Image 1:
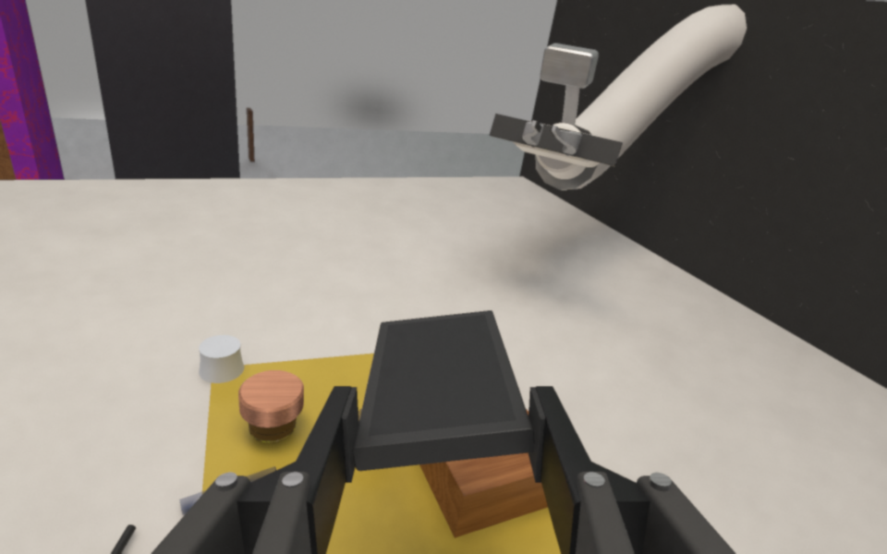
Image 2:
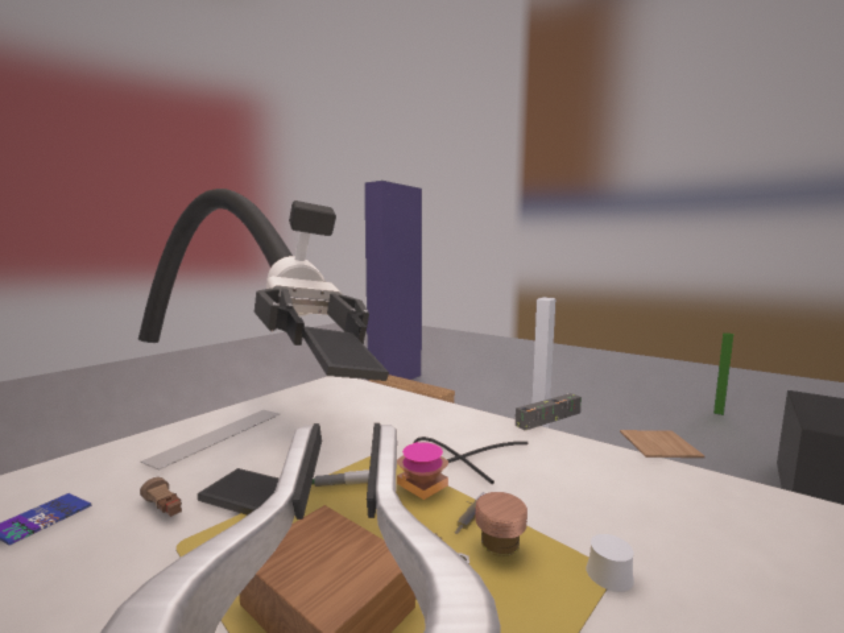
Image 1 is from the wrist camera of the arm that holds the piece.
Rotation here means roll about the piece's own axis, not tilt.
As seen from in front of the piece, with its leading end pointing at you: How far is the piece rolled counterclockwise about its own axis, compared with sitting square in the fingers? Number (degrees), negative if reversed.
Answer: -6
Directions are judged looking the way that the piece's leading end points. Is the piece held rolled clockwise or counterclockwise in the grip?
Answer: Counterclockwise
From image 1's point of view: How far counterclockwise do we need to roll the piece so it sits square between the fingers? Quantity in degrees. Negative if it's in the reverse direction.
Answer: -6
